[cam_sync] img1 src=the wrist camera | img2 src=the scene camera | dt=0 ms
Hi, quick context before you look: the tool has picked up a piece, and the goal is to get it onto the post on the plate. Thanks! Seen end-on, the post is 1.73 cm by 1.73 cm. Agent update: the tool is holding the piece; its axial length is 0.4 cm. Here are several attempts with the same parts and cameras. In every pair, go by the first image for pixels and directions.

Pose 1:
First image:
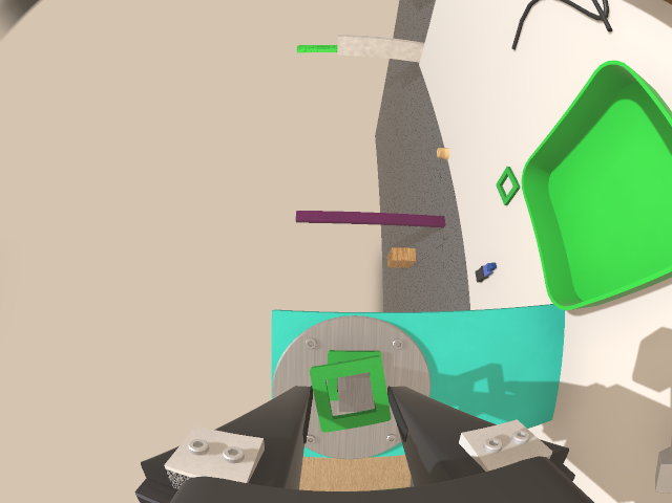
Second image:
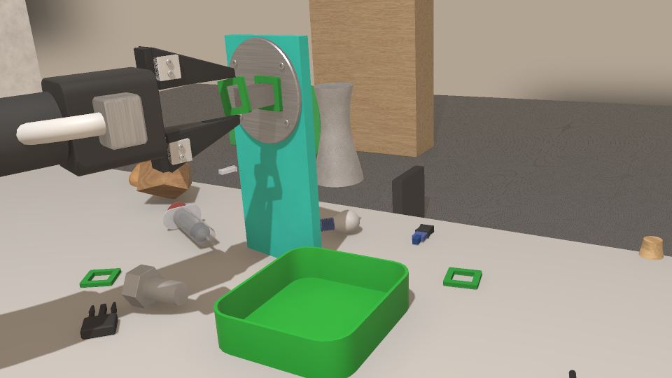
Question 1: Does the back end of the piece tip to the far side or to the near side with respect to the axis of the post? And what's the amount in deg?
3° to the near side
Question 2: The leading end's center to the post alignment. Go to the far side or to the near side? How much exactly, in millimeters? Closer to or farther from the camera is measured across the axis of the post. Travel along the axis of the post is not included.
5 mm to the far side
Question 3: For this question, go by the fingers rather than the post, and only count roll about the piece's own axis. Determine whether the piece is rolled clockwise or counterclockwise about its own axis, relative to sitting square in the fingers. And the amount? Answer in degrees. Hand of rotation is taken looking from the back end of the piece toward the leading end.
11° counterclockwise
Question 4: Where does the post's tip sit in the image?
(358, 395)
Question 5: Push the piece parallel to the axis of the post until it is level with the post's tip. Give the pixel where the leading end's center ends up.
(349, 387)

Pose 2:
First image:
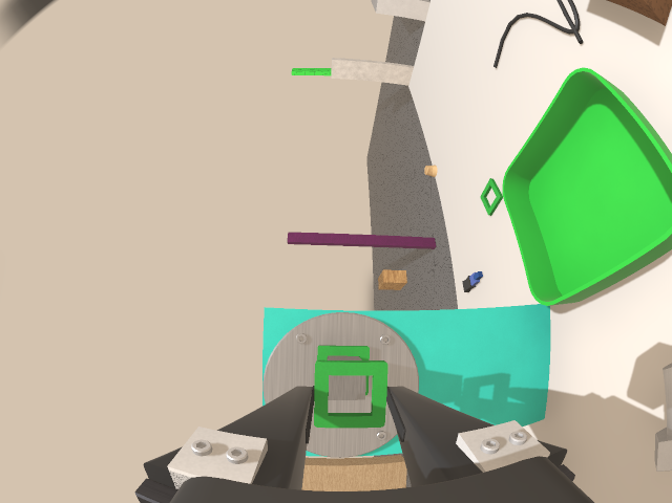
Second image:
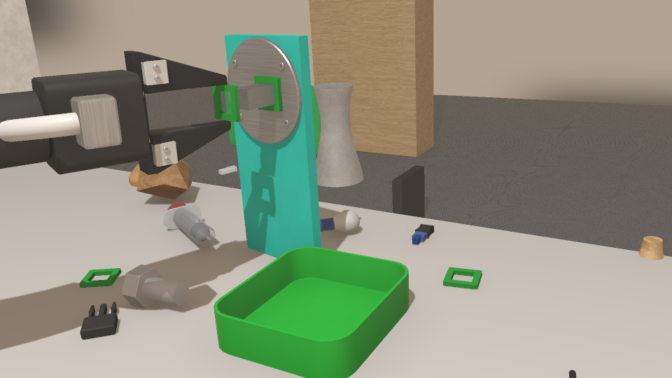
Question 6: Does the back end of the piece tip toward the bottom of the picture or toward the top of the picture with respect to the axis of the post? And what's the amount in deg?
2° down
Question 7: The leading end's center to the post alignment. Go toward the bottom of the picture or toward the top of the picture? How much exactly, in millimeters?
2 mm up
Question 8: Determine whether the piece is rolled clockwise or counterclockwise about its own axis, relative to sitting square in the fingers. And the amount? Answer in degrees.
0°
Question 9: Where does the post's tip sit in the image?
(347, 382)
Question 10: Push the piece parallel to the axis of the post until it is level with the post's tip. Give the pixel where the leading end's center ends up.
(347, 386)

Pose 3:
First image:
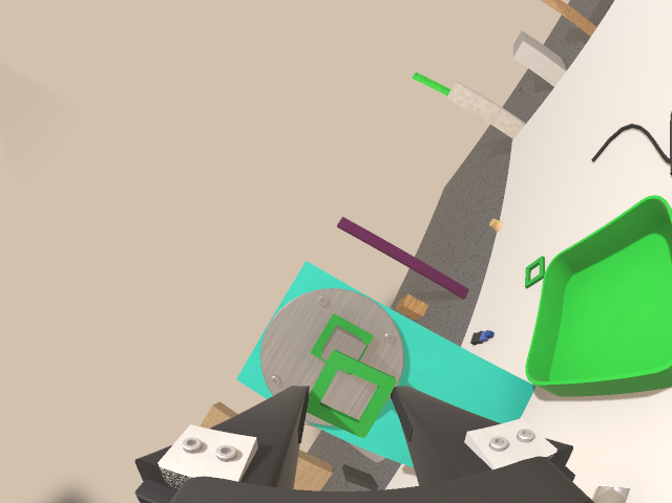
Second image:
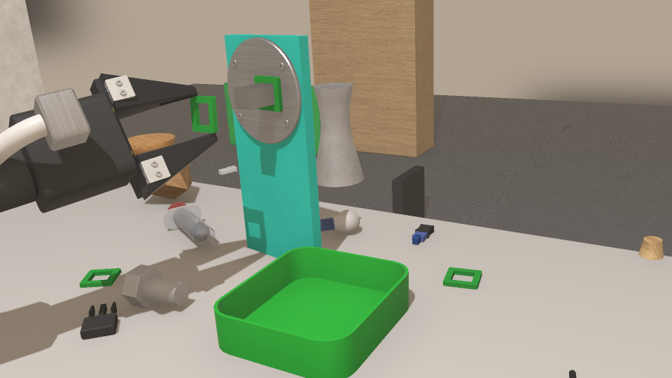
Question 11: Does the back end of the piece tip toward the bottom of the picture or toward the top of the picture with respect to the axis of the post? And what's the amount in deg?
3° up
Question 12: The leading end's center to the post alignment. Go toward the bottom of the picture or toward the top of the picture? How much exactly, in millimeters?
14 mm up
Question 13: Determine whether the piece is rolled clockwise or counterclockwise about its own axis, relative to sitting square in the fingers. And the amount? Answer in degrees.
25° clockwise
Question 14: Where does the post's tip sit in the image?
(343, 351)
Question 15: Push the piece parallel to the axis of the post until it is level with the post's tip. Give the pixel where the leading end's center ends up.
(346, 377)

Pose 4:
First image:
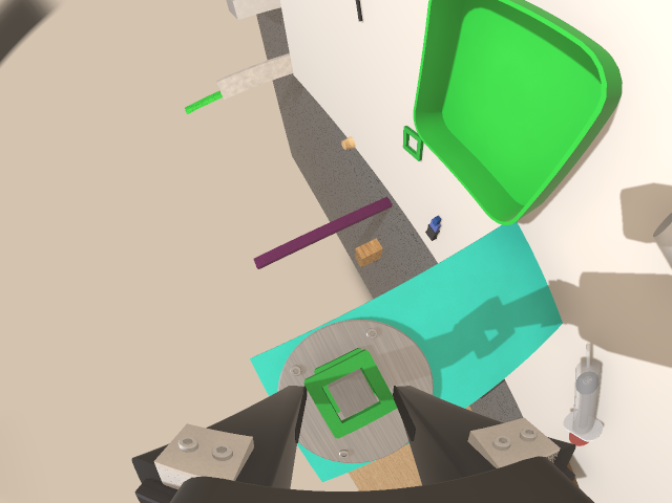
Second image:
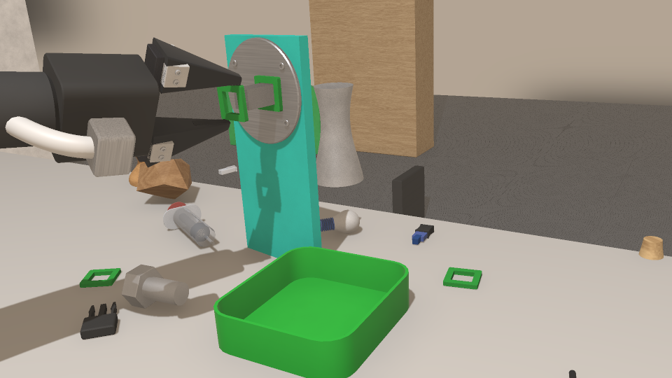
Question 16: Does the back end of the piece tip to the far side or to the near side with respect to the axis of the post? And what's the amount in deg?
2° to the near side
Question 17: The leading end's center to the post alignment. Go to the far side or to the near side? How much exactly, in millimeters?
4 mm to the far side
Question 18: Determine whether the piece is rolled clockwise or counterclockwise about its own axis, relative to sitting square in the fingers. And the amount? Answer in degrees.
28° counterclockwise
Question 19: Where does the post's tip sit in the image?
(353, 395)
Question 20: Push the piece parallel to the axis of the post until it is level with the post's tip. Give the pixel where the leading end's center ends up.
(348, 387)

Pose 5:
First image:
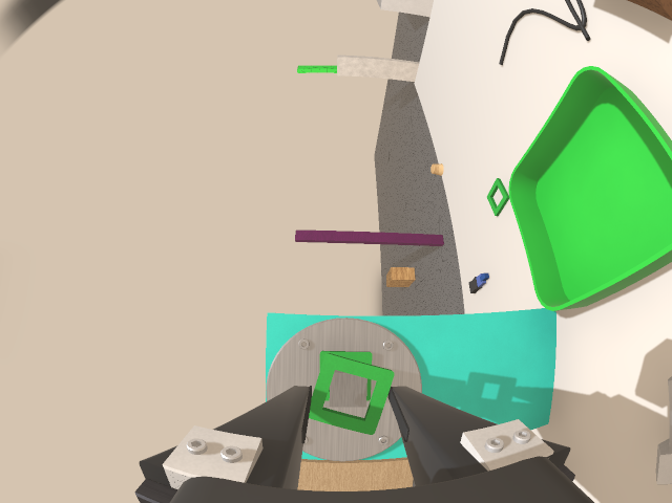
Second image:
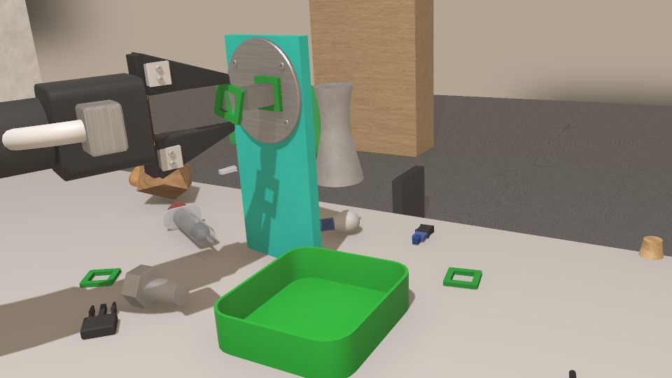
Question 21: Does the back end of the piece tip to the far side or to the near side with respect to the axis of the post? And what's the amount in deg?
3° to the near side
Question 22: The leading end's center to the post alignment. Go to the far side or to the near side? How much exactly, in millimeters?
2 mm to the far side
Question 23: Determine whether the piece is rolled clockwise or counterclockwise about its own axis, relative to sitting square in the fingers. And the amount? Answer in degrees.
15° clockwise
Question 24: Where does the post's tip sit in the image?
(348, 390)
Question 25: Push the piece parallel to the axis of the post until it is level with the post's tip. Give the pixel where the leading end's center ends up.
(348, 386)

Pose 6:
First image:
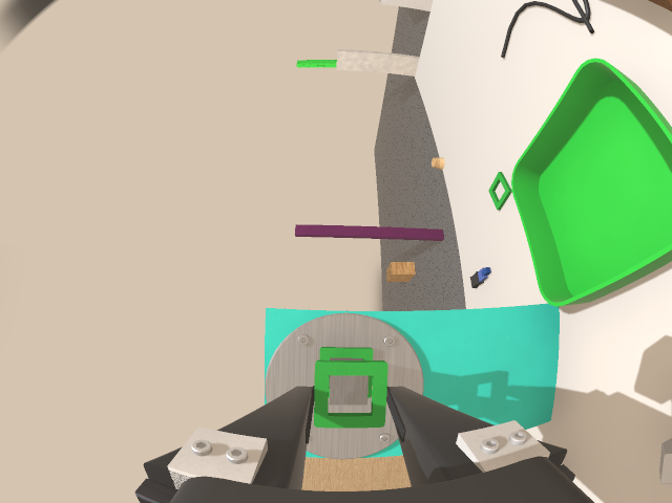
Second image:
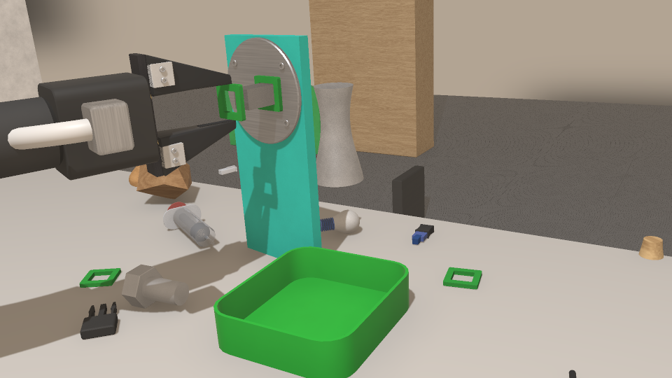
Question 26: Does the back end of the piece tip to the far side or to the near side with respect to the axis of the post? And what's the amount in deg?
0°
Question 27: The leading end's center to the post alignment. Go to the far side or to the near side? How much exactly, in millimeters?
0 mm
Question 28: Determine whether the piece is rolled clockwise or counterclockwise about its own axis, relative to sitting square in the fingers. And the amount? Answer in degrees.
0°
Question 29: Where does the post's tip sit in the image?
(348, 387)
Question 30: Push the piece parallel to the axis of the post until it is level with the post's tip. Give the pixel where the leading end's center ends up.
(348, 387)
